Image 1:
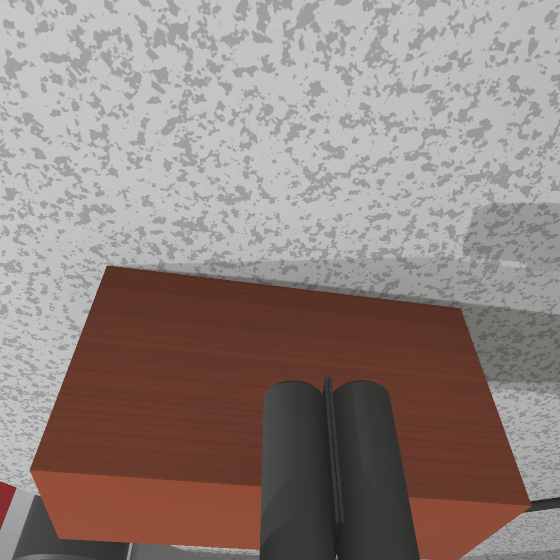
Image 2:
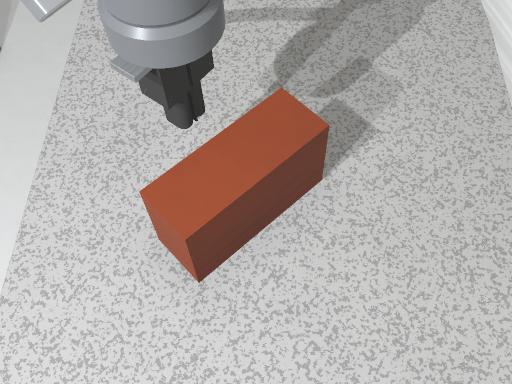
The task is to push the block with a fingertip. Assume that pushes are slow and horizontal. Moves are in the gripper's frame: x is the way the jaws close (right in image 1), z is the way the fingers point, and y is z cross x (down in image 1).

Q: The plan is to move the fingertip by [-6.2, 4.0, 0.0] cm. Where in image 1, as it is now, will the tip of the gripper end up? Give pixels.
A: [106, 478]

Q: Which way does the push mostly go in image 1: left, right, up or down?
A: left

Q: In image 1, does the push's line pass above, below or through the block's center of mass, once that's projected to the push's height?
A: Above it

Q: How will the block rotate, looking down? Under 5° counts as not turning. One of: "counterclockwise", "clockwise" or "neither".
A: counterclockwise

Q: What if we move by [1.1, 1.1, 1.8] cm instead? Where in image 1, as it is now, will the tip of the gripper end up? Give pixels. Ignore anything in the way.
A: [357, 367]

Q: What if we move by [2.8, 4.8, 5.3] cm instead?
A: [381, 350]

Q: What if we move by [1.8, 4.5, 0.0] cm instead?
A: [376, 484]
